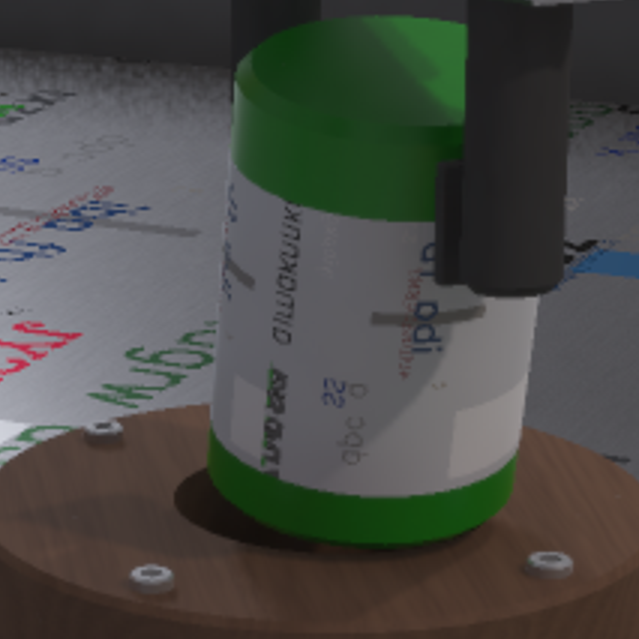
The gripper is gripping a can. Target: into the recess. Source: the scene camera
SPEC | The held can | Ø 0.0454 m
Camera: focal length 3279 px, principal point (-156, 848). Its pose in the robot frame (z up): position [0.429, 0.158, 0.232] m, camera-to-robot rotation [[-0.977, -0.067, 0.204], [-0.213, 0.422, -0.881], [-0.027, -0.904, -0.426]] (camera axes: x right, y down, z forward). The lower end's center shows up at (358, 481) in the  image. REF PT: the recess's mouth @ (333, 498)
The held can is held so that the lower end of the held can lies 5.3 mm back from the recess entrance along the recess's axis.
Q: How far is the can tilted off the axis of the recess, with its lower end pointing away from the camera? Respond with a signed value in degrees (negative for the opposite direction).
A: 8.8

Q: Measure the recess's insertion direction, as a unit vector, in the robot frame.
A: [0.00, 0.00, -1.00]

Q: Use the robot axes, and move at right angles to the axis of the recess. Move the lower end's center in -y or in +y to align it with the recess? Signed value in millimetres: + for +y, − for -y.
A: -7

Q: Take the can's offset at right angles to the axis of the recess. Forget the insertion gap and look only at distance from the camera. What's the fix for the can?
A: Move it away from the camera.

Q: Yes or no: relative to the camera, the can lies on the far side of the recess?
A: No

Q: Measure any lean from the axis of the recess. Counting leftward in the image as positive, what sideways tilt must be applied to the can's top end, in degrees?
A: 3.1°

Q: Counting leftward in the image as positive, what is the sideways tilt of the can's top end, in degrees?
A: -3.1°

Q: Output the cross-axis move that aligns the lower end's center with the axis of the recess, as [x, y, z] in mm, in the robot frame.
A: [4.1, -6.7, 0.0]
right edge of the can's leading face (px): (498, 491)
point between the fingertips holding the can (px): (385, 250)
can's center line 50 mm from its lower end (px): (391, 165)
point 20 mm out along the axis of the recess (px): (338, 372)
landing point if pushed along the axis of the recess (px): (357, 514)
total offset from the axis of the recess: 8 mm
